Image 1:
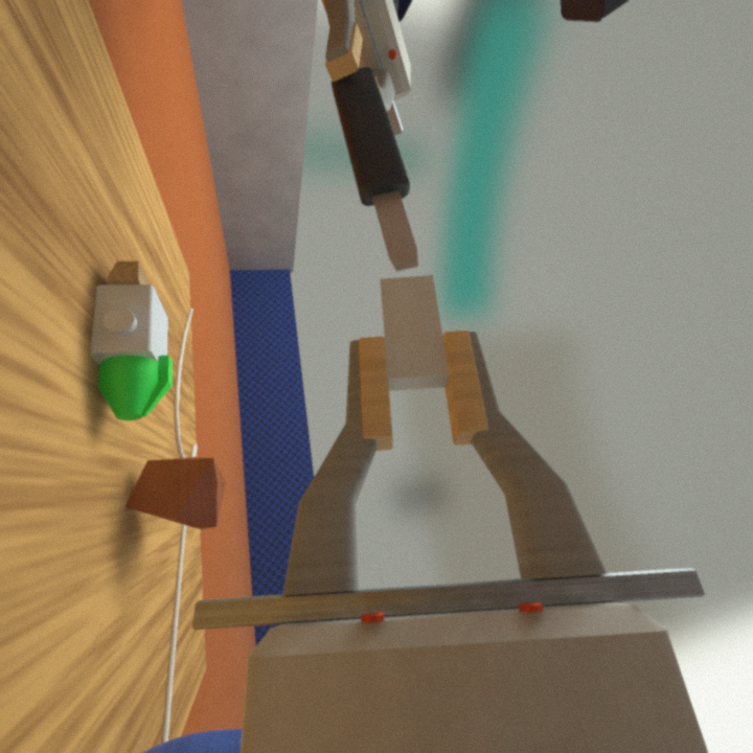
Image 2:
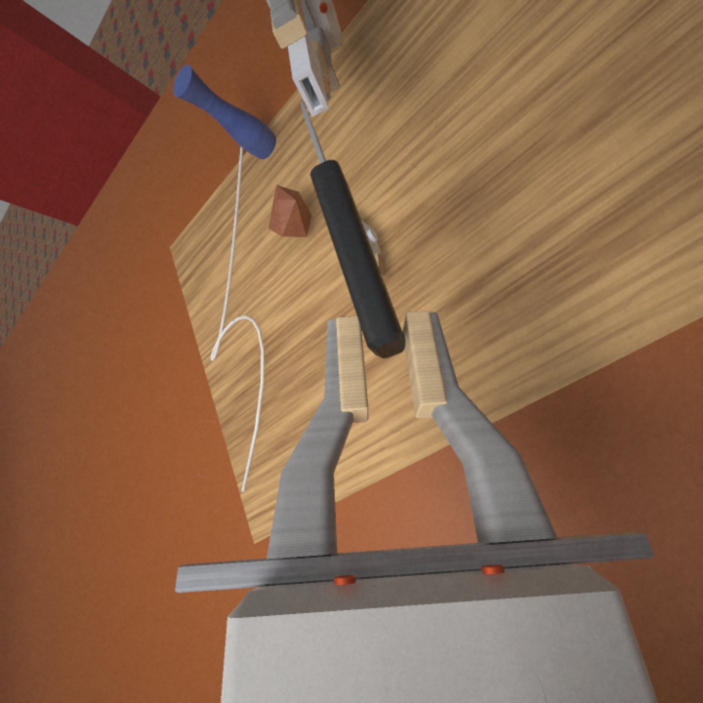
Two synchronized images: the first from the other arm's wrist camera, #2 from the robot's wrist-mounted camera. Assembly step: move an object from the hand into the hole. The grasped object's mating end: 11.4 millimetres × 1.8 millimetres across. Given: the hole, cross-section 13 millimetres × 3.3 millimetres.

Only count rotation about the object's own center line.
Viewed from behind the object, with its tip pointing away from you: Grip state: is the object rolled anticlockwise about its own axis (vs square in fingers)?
Yes
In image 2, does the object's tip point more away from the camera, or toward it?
Away
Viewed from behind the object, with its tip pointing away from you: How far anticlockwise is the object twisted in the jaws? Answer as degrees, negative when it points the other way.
15
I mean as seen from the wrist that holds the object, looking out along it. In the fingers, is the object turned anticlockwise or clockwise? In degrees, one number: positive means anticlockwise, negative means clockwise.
15
